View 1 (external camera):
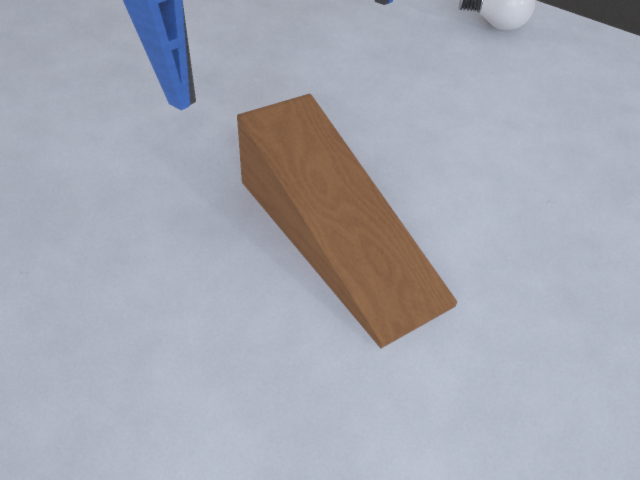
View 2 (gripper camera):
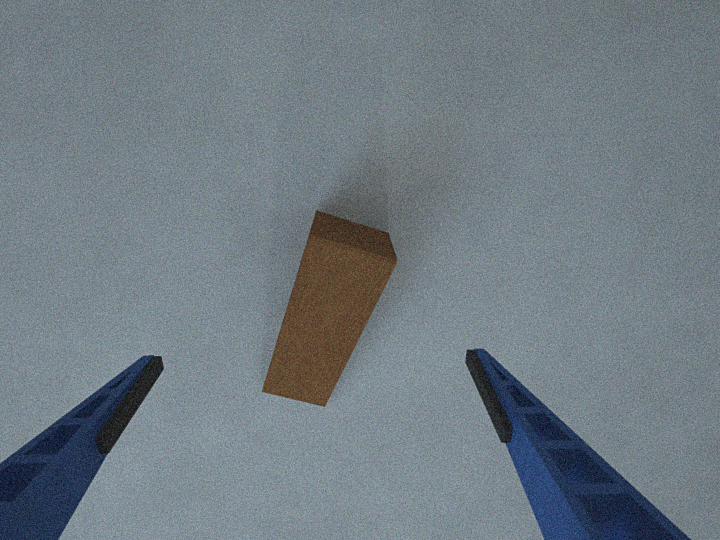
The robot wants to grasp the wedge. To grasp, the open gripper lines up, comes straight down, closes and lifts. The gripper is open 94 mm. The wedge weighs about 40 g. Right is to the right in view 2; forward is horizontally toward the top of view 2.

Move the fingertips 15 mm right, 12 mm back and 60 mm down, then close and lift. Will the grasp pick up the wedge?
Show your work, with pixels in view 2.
Open fingertips: [254, 305] and [461, 302]
Their height above the table: 12 mm
Way in: clear.
The fingers overlap it by 14 mm from their tips.
Width at the pads: 35 mm
Once gripped, the pads press on it about 15° from head-on.
Weight: about 40 g
Center of mass: [328, 302], 1 mm horizontally from the middle of where it's gripped
The pads can hold that.
Answer: Yes.

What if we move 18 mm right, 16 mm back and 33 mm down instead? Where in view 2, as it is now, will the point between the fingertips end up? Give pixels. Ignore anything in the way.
[367, 343]

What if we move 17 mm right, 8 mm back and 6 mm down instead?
[368, 369]

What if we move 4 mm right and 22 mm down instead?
[331, 322]

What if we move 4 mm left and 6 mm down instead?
[304, 347]
